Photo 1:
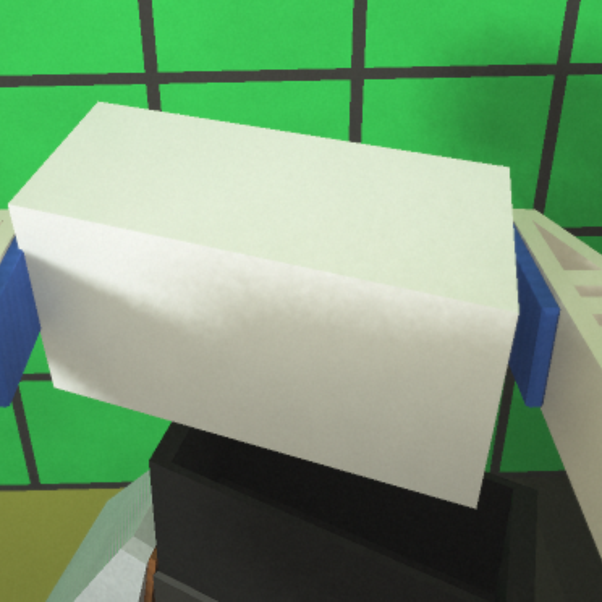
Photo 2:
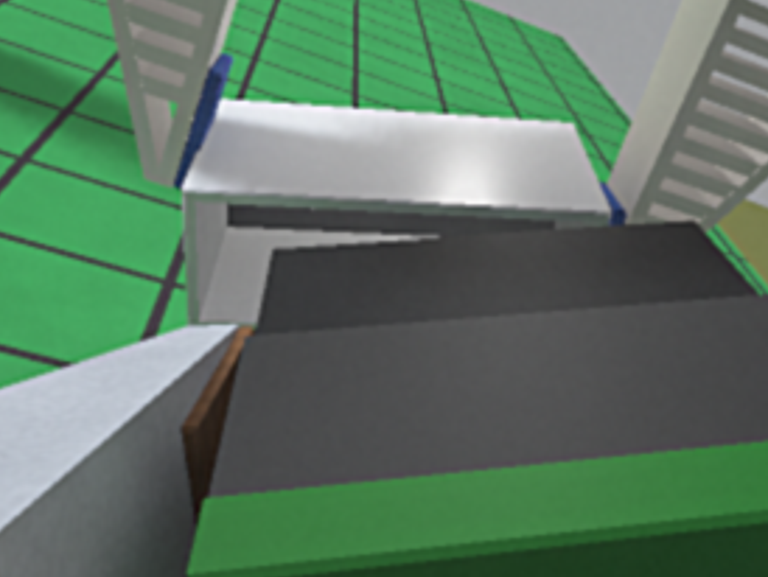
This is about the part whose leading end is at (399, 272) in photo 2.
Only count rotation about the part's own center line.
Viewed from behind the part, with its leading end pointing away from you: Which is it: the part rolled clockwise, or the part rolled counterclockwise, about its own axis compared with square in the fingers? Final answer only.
clockwise
